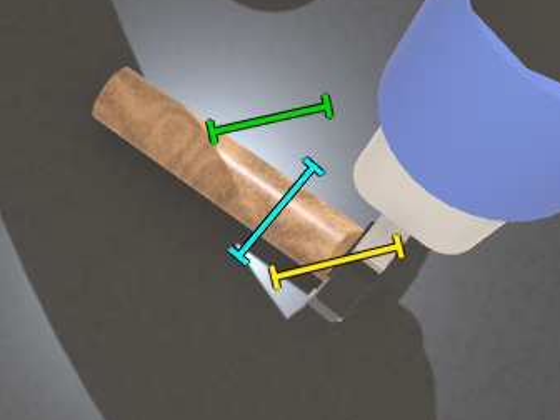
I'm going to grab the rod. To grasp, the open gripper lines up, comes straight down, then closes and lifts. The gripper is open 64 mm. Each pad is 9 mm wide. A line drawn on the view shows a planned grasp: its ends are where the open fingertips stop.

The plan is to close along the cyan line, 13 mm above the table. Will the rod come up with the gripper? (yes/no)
yes
